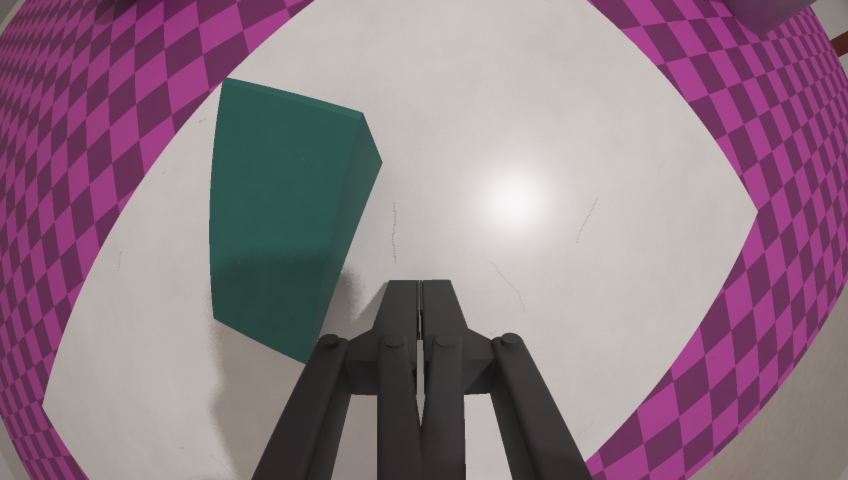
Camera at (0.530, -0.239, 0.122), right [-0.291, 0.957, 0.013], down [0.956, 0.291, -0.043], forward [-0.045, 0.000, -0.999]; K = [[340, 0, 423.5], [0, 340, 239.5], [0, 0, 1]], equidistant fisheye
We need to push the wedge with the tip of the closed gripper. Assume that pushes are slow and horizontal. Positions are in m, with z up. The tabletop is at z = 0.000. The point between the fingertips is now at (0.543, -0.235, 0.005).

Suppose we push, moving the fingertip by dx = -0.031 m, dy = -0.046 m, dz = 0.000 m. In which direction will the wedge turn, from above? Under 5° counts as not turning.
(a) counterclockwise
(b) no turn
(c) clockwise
a

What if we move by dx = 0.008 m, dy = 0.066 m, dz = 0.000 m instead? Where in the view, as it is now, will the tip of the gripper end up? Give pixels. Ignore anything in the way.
(577, 358)

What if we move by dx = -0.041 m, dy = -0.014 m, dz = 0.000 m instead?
(416, 171)
